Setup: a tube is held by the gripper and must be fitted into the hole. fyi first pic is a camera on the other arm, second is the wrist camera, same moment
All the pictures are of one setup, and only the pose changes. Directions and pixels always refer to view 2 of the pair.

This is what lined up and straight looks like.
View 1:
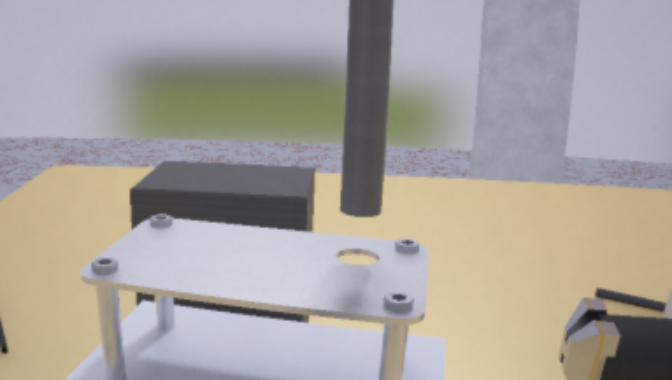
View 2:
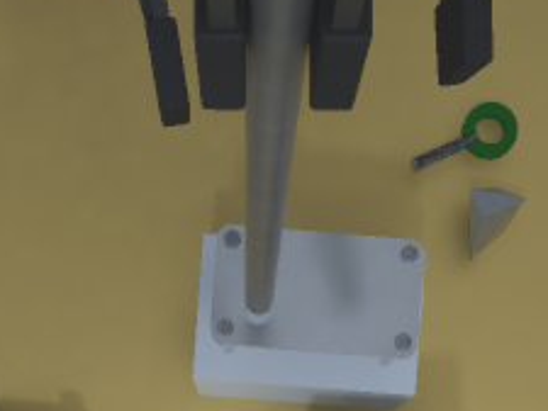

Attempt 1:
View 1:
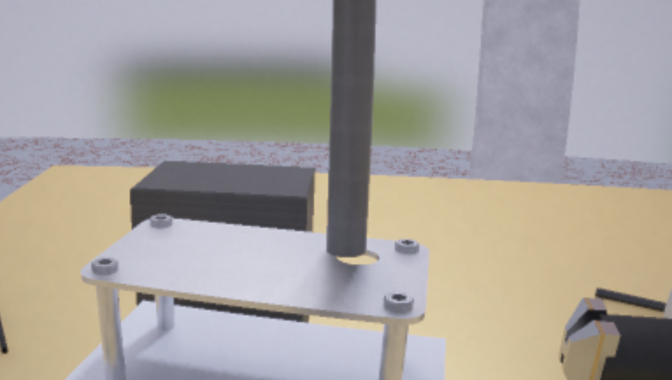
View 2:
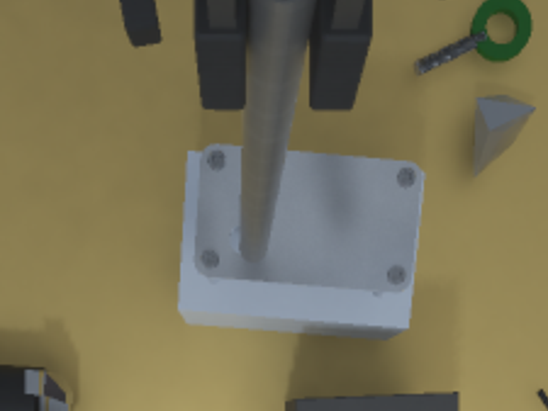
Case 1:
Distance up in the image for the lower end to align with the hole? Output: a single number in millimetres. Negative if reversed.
2.8

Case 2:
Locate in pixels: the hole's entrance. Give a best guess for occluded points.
(244, 239)

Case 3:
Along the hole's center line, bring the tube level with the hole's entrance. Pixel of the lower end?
(253, 248)

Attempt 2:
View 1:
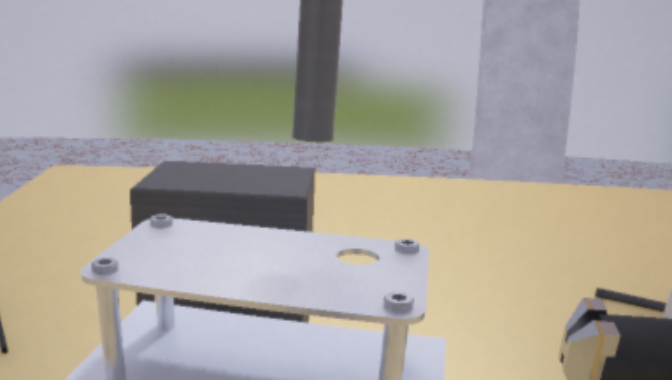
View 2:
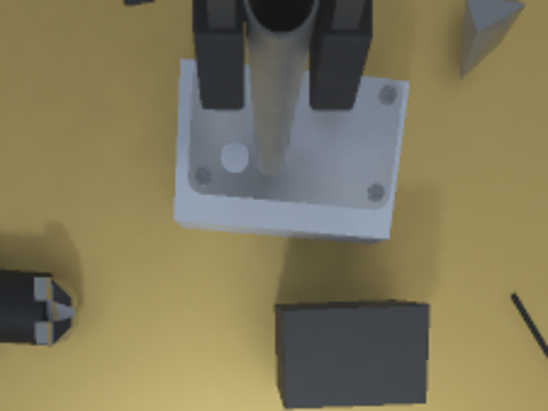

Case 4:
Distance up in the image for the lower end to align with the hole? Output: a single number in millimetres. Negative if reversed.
4.8

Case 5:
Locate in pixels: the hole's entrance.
(234, 157)

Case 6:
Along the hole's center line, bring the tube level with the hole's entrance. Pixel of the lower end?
(268, 172)

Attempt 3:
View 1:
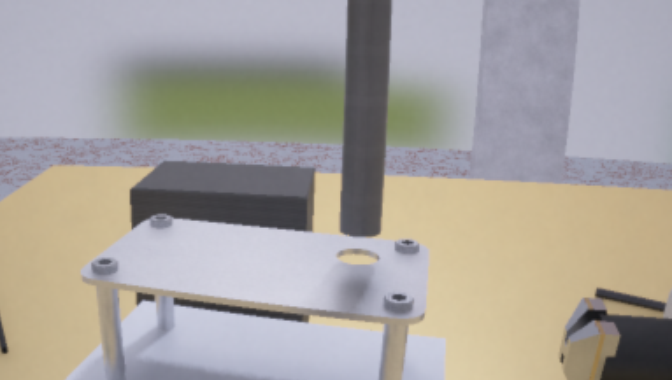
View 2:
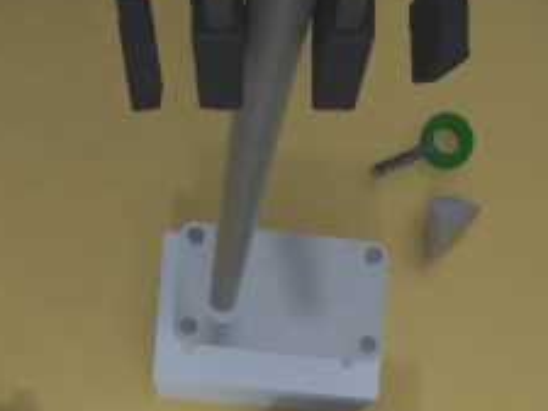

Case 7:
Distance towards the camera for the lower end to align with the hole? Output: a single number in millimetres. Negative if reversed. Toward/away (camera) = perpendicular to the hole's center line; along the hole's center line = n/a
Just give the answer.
1.6

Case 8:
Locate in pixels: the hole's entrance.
(222, 308)

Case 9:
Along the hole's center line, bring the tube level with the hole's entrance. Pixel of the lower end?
(221, 304)
